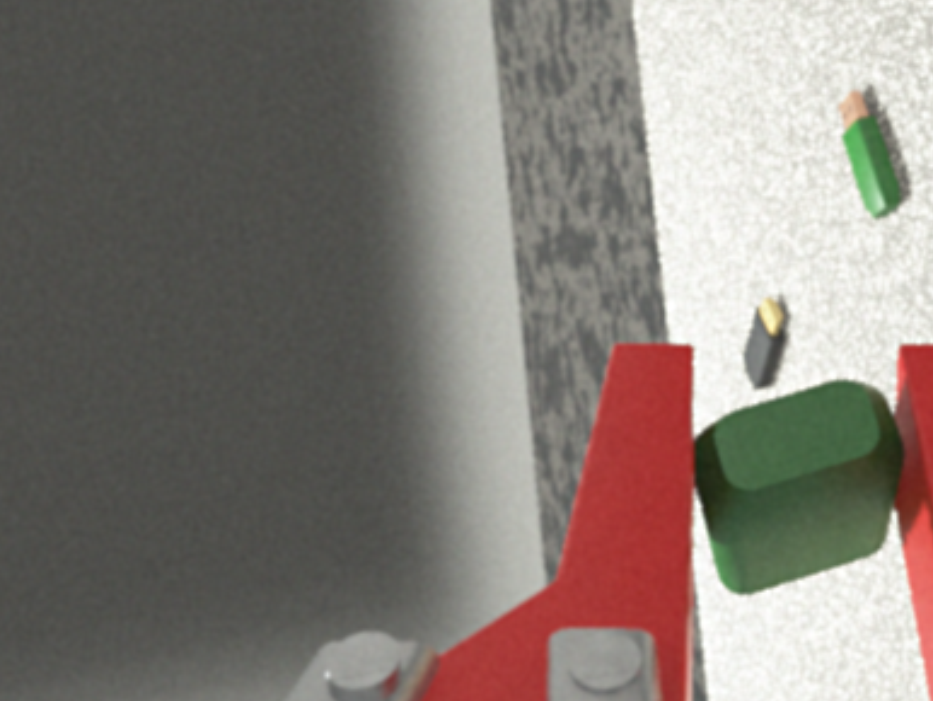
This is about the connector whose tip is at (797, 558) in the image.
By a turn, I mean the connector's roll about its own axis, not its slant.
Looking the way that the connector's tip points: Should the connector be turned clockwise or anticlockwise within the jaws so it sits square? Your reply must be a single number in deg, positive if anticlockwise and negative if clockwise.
-16
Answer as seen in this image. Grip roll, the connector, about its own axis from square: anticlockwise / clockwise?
Anticlockwise
